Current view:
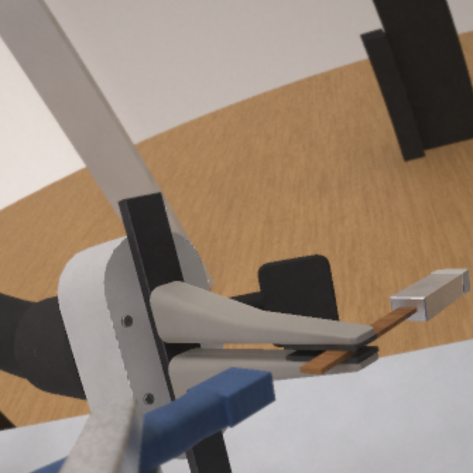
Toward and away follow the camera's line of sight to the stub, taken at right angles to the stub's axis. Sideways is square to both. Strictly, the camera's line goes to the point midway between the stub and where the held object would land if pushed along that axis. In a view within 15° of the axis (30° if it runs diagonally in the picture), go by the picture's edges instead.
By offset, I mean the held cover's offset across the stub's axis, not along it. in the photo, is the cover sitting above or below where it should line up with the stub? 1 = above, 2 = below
1
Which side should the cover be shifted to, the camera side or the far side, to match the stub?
The far side, 4.3 mm.
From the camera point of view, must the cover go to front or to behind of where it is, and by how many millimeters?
To behind, 4.3 mm
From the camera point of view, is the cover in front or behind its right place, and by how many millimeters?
In front, 4.3 mm
